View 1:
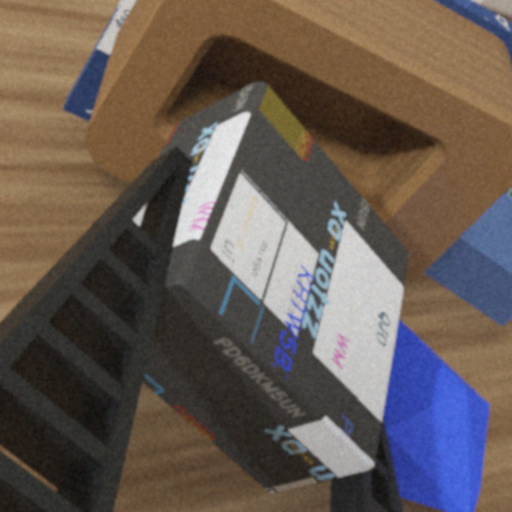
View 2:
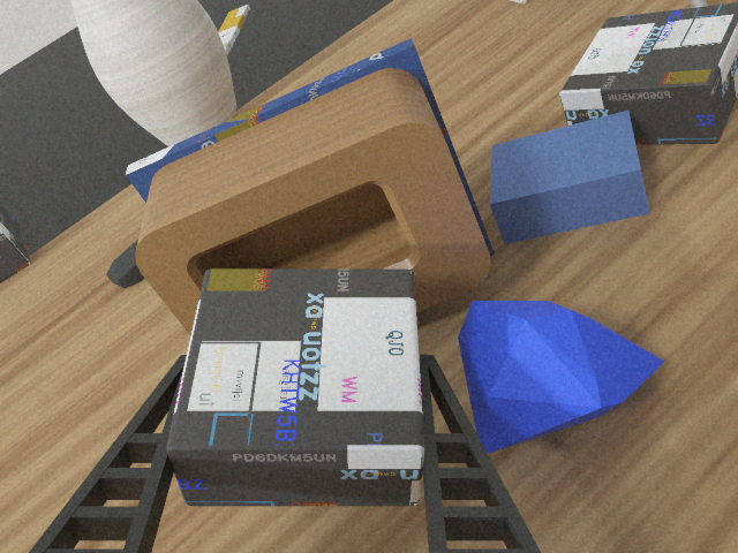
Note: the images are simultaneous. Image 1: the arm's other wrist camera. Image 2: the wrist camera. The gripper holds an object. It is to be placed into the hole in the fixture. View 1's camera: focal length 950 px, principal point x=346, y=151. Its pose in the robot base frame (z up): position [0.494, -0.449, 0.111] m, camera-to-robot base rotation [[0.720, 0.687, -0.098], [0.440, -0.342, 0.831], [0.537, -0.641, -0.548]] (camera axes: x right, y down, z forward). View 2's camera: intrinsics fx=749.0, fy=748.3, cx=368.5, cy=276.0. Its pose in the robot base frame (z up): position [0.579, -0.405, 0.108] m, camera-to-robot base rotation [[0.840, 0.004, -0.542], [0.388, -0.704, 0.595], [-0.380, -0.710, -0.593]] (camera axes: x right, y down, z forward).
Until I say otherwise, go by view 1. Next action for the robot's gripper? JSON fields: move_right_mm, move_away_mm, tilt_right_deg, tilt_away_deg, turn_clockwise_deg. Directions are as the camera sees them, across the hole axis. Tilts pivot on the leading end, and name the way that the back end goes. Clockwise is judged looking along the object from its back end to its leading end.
{"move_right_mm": 0.9, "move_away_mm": -1.6, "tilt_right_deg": 10, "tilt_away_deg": 0, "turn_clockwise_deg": -22}
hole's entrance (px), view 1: x=302, y=139
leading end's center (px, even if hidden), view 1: x=295, y=191
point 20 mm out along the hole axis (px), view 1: x=299, y=213
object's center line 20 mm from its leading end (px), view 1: x=270, y=271
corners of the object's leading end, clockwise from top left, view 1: x=175, y=125, x=262, y=80, x=408, y=253, x=323, y=284
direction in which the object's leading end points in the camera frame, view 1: [0.17, -0.63, 0.76]
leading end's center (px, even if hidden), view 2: x=311, y=300
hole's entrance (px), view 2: x=305, y=262
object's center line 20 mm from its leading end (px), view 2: x=306, y=369
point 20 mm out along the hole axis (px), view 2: x=310, y=315
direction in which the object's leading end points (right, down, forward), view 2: [0.00, -0.71, 0.71]
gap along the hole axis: 12.7 mm
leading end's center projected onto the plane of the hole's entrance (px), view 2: x=308, y=268
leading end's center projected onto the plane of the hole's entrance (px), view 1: x=297, y=145

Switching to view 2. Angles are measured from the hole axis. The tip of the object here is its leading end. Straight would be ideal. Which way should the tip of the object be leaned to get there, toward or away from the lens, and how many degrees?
Away from the lens, 8°
